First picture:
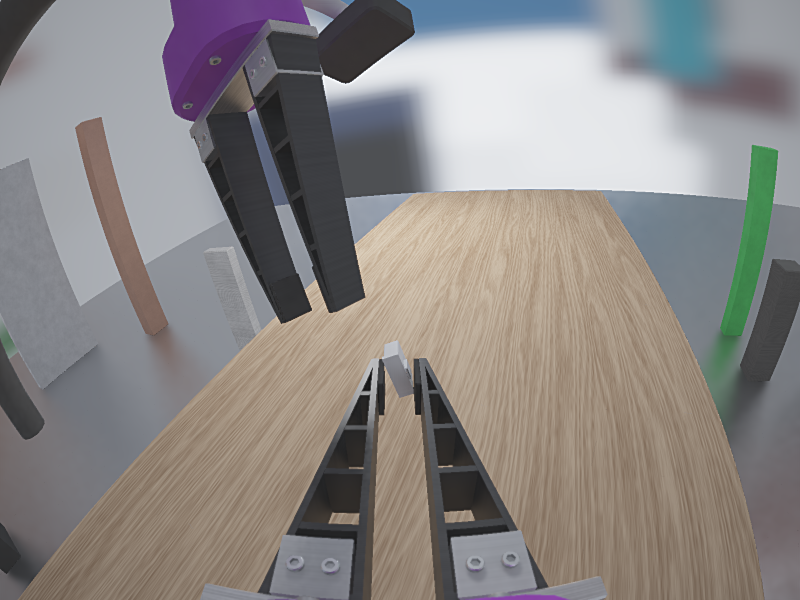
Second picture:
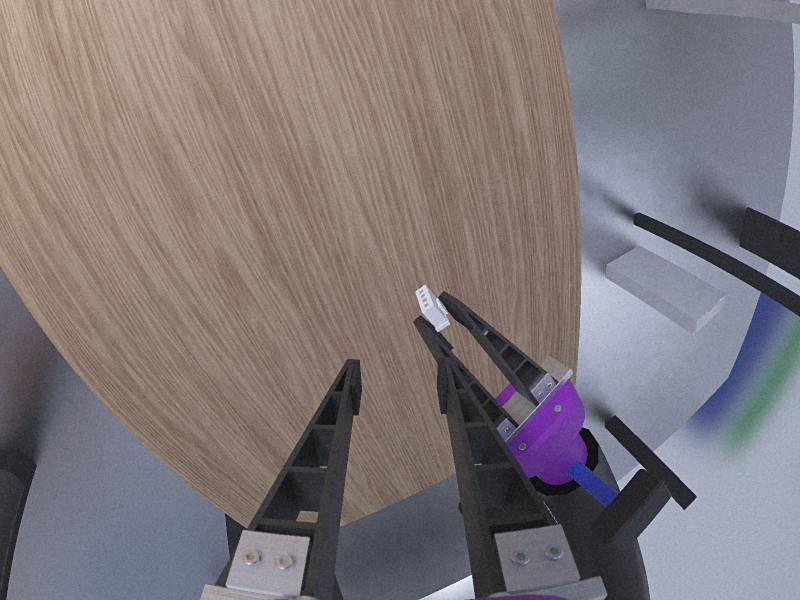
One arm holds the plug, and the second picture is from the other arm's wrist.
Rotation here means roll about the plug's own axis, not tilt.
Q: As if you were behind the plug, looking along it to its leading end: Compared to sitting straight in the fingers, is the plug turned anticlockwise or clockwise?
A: Anticlockwise
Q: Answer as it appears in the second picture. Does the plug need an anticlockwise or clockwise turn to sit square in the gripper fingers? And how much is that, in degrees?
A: 19° anticlockwise
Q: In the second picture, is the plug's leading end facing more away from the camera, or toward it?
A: Toward
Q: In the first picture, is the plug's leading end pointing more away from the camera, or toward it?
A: Away
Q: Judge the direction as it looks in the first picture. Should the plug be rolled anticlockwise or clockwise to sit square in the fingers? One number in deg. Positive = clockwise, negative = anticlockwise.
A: 19
